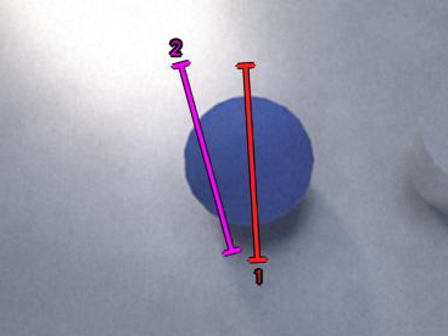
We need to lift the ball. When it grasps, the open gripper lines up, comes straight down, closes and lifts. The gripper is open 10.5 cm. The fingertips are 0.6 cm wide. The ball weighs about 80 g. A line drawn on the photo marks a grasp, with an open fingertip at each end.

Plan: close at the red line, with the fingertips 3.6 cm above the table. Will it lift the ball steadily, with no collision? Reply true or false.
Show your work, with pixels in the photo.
Open fingertips: (245, 65) and (257, 259)
Way in: clear.
The fingers overlap it by 2.8 cm from their tips.
Width at the pads: 6.1 cm
Once gripped, the pads press on it about 10° from head-on.
Weight: about 80 g
Center of mass: (249, 160), 0.1 cm horizontally from the middle of where it's gripped
The pads can hold that.
Answer: true
